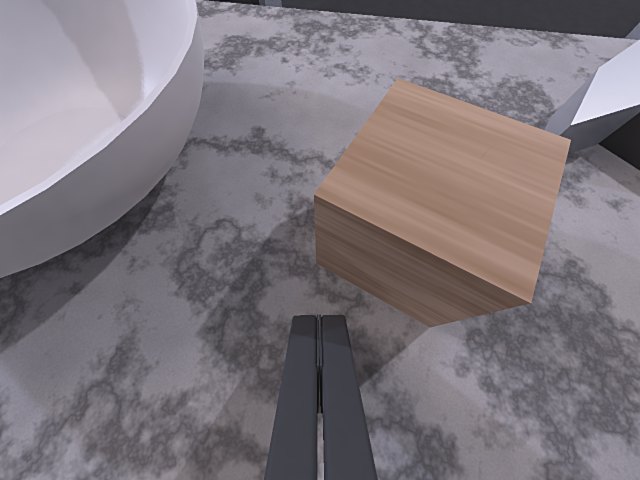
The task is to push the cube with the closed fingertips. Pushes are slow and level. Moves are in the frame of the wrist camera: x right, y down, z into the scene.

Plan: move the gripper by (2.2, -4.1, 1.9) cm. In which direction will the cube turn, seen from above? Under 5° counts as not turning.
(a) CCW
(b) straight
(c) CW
c
